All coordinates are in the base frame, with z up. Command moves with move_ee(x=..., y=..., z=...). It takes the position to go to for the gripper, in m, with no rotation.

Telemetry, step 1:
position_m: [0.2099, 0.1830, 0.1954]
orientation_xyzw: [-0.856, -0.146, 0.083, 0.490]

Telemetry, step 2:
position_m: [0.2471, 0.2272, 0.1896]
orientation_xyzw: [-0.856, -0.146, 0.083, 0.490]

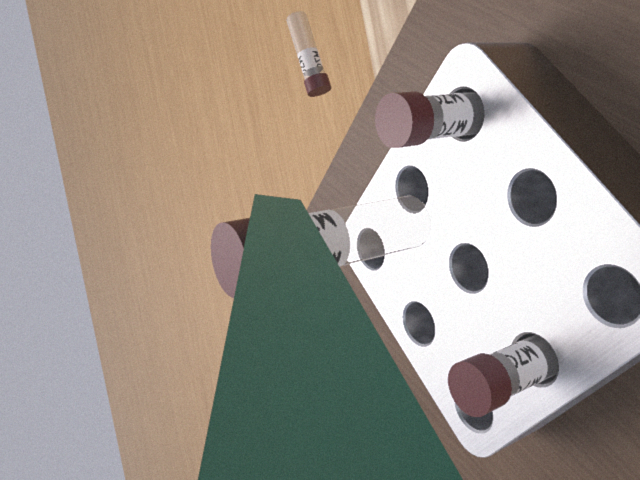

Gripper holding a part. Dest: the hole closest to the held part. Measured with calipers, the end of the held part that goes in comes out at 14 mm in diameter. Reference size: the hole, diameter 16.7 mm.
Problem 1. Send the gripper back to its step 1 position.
move_ee(x=0.2099, y=0.1830, z=0.1954)

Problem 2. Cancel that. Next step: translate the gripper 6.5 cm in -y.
move_ee(x=0.2471, y=0.1622, z=0.1896)

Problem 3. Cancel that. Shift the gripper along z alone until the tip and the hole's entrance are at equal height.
move_ee(x=0.2471, y=0.2272, z=0.1414)
